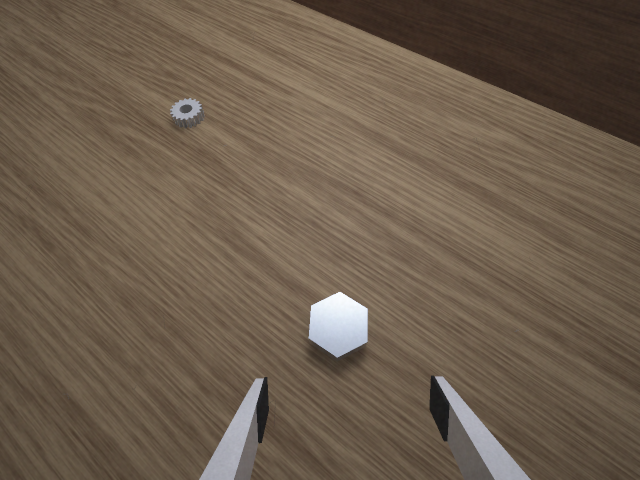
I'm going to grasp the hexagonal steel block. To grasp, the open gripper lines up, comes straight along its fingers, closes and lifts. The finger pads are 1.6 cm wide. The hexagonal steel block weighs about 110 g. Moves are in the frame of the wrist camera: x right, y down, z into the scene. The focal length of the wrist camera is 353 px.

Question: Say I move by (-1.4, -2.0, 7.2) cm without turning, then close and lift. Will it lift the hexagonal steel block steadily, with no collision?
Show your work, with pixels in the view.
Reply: Open fingertips: (261, 311) and (370, 310)
Their height above the table: 1.4 cm
Way in: clear.
The fingers overlap it by 0.5 cm from their tips.
Width at the pads: 3.5 cm
Once gripped, the pads press on it head-on.
Weight: about 110 g
Center of mass: (338, 326)
The pads can hold that.
Answer: Yes

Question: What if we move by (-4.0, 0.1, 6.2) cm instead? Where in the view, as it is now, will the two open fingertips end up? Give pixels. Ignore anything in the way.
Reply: (215, 350) and (329, 349)

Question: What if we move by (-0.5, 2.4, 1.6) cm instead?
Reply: (262, 429) and (407, 428)

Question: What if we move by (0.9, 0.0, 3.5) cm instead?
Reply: (294, 364) and (425, 362)

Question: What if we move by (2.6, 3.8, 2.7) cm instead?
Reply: (329, 447) and (466, 446)

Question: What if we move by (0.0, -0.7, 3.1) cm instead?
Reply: (277, 353) and (410, 351)

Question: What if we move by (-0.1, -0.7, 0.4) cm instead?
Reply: (266, 372) and (423, 371)

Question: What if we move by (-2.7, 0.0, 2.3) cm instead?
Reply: (219, 372) and (358, 371)
